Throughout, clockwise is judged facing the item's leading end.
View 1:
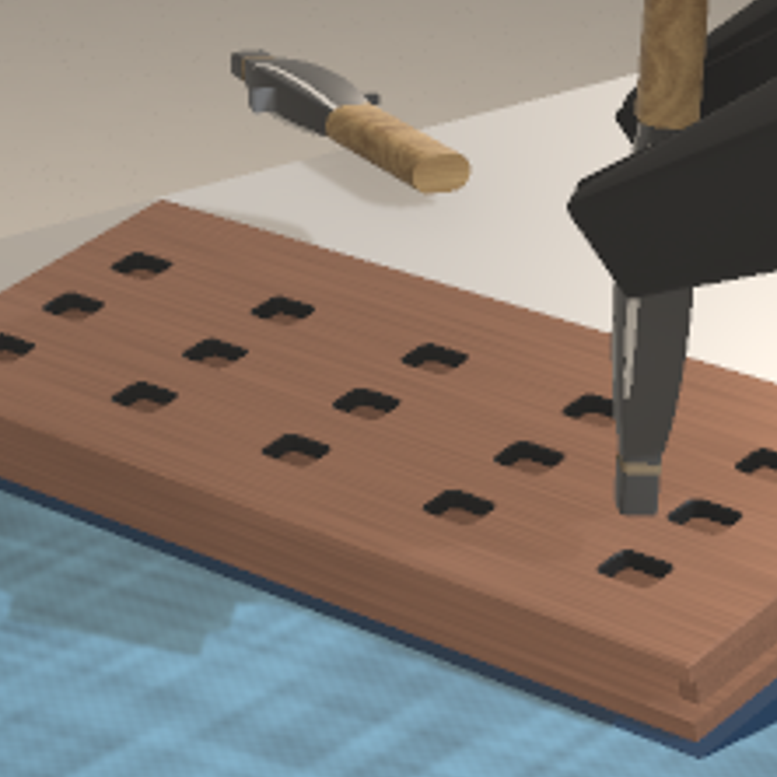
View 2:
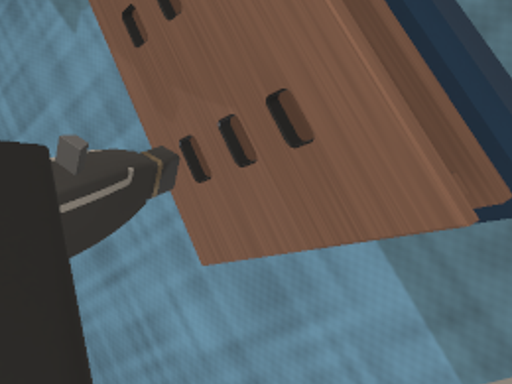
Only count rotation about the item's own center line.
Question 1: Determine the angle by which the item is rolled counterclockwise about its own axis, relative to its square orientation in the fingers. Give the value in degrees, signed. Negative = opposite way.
-20.1
